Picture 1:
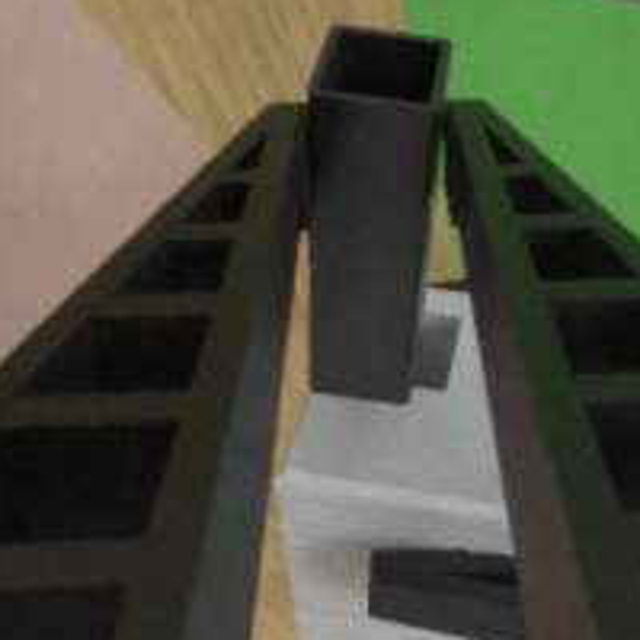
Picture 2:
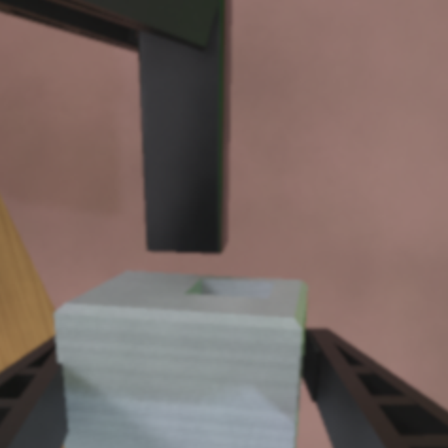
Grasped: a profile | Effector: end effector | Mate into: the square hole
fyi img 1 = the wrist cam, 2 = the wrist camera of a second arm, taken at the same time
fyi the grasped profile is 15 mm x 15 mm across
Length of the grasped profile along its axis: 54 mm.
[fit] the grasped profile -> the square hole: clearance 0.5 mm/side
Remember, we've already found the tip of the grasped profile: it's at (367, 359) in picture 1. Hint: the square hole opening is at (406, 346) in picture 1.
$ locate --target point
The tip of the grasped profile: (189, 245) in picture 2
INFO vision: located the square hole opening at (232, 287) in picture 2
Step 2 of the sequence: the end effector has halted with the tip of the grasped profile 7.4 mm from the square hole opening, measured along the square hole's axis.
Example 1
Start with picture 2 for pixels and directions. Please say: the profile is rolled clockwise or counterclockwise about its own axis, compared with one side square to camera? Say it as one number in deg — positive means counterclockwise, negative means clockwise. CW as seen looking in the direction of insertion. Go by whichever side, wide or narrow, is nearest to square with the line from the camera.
-9

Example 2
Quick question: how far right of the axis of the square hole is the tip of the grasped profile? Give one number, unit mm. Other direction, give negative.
-9

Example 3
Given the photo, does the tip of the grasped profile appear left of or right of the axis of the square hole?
left

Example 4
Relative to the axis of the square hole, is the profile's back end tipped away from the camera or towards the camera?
towards

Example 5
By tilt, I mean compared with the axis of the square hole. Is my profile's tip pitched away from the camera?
Yes.

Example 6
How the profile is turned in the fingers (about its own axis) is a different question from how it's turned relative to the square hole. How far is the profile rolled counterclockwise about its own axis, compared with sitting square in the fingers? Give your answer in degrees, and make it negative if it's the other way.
-10

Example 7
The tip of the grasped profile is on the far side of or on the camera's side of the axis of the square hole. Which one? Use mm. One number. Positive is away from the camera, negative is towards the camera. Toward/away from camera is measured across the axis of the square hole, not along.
6

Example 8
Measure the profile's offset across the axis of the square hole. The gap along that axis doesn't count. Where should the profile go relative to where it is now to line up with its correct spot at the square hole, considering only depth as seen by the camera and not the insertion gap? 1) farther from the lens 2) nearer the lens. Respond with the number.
2

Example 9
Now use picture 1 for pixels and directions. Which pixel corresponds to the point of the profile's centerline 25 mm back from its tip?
(373, 241)

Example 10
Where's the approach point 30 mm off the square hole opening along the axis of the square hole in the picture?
(405, 209)

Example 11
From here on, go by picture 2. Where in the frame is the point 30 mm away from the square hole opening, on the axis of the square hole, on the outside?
(236, 125)

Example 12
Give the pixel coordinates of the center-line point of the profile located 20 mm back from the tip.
(188, 140)

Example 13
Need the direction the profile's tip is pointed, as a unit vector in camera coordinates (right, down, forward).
[-0.02, 0.91, 0.40]

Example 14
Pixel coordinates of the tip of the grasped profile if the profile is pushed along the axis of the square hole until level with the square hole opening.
(189, 281)

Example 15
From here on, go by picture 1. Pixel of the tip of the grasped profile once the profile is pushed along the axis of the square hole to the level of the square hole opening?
(368, 389)
